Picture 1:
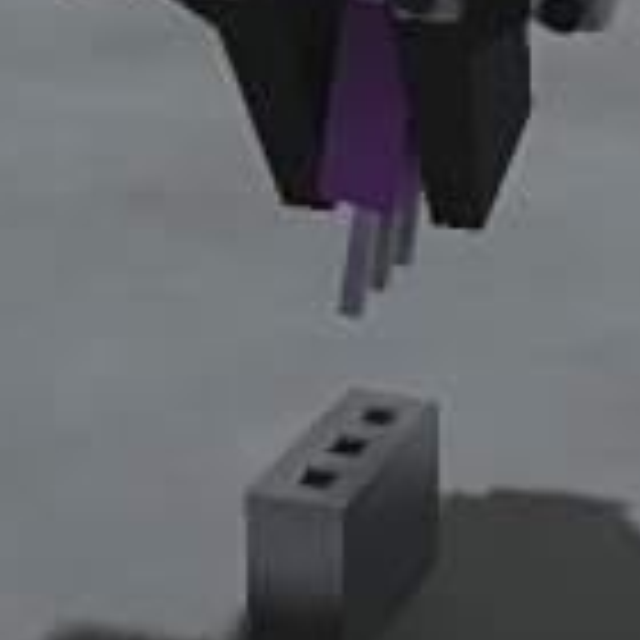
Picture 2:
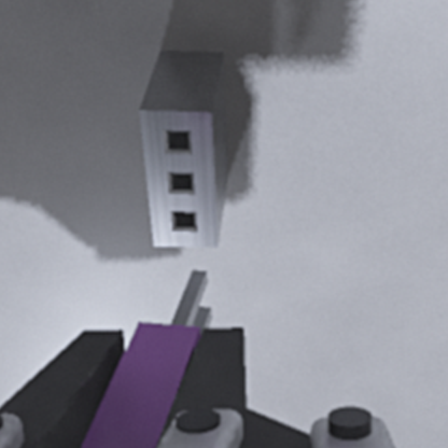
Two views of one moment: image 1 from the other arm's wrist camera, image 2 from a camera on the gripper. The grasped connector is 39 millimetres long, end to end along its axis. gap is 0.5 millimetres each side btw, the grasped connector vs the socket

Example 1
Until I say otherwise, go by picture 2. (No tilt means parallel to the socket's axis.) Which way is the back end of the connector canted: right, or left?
It's canted left.
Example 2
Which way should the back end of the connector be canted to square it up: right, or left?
It should be canted right.
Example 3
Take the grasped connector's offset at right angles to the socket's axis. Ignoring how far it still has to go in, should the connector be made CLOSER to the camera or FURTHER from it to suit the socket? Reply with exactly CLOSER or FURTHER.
CLOSER
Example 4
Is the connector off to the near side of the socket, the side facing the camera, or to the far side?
far
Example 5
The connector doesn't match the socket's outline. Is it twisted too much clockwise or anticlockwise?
anticlockwise
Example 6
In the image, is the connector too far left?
No
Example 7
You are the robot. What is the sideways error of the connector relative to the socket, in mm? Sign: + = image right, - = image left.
+8 mm
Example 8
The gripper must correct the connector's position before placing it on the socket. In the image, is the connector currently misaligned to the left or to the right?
To the right
